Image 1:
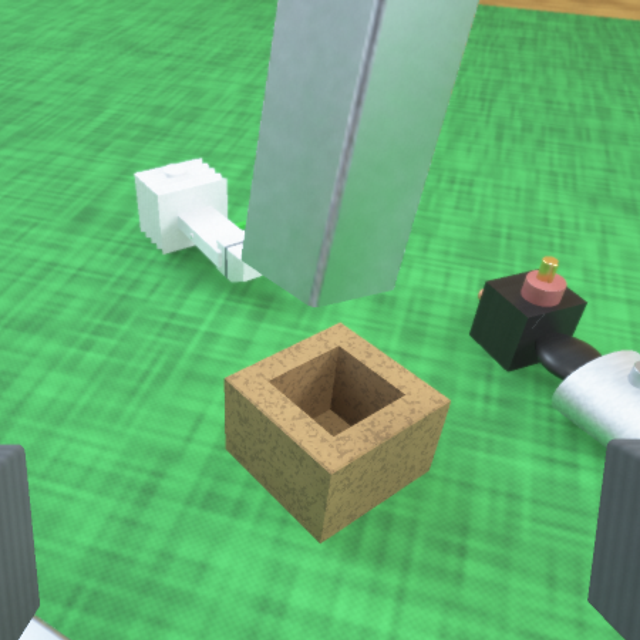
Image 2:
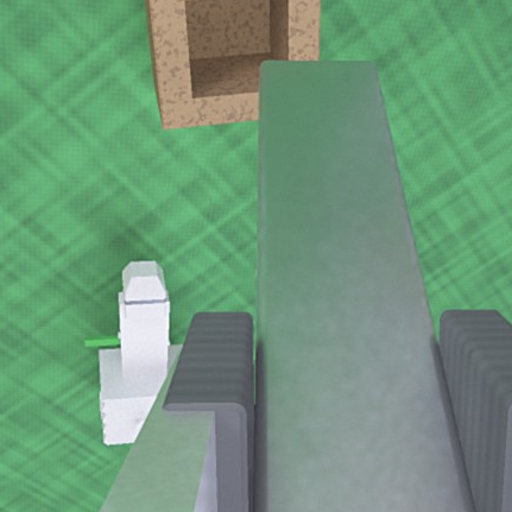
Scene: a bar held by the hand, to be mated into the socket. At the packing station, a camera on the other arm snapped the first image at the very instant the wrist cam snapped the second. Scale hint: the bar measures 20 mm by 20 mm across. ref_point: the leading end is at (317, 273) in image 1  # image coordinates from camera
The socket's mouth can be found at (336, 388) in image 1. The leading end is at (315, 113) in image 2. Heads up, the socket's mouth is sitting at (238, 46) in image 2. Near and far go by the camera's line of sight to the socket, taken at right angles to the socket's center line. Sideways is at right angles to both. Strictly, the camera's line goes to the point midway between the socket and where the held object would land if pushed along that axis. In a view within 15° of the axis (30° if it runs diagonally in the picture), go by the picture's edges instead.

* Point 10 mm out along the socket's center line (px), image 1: (341, 350)
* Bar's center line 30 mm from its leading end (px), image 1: (358, 83)
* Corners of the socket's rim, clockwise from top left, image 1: (268, 381), (339, 345), (405, 394), (333, 437)
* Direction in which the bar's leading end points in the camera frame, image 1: [-0.15, 0.79, 0.59]
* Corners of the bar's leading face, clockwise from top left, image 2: (258, 60), (377, 60), (367, 162), (259, 161)
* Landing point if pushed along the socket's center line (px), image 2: (280, 45)
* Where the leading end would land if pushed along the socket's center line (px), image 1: (304, 402)

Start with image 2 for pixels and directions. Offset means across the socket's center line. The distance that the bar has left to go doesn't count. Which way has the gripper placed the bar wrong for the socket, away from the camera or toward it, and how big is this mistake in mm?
Away from the camera, 4 mm.

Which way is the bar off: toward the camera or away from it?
Away from the camera, 4 mm.

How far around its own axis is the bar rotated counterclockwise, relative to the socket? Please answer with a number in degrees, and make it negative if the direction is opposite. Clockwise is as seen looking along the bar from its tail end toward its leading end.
-1

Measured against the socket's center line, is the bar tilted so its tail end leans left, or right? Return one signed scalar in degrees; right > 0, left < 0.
-11

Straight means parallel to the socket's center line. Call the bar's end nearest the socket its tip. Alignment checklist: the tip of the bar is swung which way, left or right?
right
